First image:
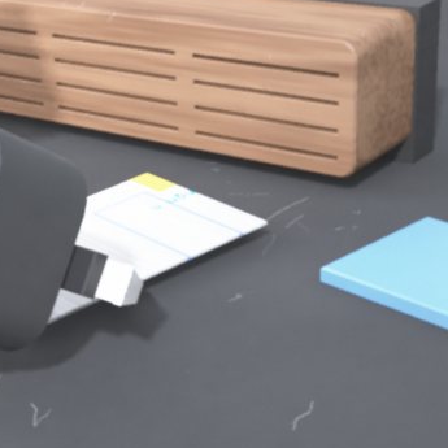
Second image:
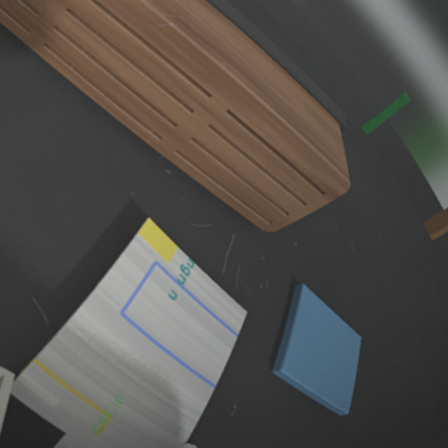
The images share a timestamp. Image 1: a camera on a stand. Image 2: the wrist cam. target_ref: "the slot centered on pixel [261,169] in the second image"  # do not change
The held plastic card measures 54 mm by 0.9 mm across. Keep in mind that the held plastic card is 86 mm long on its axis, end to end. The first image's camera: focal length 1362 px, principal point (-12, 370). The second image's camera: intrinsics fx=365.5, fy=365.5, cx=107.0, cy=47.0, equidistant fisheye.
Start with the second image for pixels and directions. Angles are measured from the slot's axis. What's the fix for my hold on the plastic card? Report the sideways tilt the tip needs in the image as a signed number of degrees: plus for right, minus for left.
-9°
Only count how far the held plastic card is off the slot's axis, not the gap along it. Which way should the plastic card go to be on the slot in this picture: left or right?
right
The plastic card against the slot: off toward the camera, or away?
away
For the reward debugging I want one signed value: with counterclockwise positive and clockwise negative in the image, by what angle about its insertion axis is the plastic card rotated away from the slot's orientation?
-2°
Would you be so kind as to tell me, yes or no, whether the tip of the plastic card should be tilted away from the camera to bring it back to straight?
No
